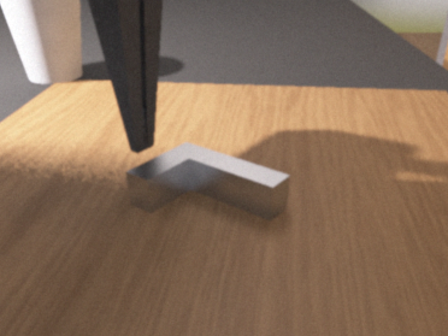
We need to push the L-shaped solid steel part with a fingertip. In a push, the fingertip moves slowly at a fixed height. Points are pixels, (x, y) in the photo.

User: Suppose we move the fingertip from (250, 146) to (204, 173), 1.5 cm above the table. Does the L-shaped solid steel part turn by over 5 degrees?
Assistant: No.
